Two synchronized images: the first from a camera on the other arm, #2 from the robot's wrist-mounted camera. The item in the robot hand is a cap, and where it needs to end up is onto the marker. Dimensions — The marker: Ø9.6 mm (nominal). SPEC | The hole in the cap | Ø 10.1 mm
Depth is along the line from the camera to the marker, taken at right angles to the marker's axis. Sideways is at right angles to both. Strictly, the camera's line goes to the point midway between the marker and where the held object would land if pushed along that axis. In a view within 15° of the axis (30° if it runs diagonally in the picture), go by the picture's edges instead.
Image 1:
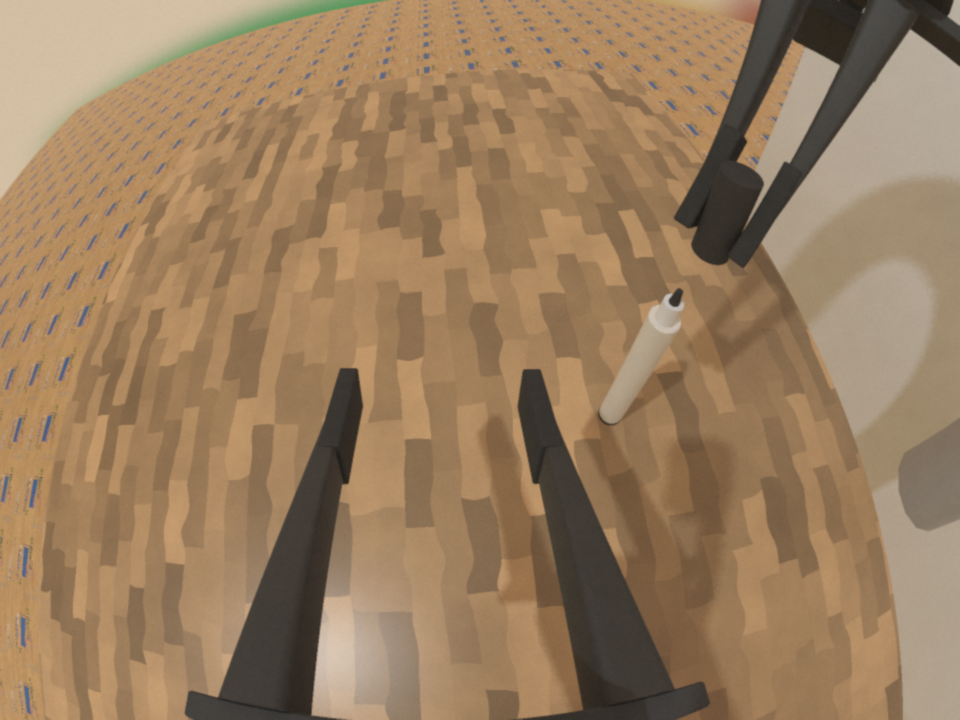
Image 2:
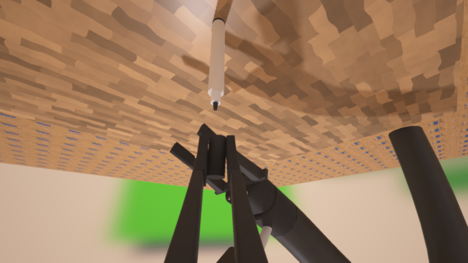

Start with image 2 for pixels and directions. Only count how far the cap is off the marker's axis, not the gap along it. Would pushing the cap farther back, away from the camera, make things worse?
Yes
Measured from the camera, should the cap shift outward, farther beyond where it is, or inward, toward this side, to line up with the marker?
Inward
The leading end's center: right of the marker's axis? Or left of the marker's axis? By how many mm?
right, 3 mm
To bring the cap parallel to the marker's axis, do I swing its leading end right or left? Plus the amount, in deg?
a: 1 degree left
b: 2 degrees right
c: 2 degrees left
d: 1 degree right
c
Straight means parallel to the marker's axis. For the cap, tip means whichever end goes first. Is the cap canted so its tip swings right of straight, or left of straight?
Right
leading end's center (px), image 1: (710, 250)
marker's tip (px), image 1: (679, 291)
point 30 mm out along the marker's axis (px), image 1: (708, 234)
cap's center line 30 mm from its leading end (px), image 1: (740, 178)
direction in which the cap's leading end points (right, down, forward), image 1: [0.05, 0.52, 0.85]
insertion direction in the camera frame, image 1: [0.02, 0.50, 0.87]
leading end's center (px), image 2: (218, 138)
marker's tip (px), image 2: (215, 109)
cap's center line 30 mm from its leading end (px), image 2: (215, 175)
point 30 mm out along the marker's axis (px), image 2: (214, 141)
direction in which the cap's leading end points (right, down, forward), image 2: [0.03, -0.89, 0.45]
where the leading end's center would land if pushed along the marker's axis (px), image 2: (219, 111)
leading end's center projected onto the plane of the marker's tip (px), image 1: (684, 298)
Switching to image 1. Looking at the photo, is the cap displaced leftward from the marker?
No
